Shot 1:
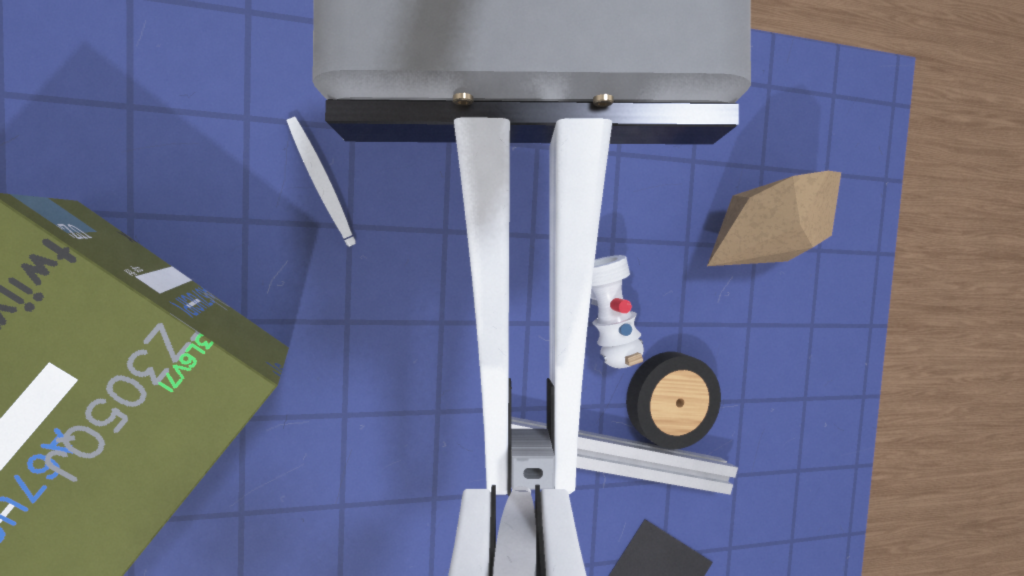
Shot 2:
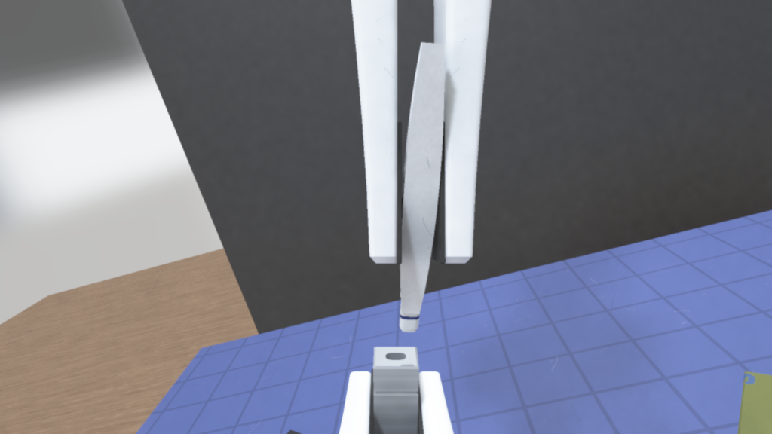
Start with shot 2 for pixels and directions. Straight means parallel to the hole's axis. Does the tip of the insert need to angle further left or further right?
Further right
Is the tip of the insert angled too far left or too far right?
Too far left
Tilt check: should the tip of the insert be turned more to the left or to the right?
right
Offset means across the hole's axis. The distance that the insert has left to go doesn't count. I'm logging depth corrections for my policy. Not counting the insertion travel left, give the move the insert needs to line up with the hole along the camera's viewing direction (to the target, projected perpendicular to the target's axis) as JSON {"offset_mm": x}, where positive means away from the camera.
{"offset_mm": -1.9}
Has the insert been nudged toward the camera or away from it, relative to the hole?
Away from it
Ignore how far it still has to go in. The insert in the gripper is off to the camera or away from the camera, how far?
Away from the camera, 1.9 mm.
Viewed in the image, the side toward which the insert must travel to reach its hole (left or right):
Left
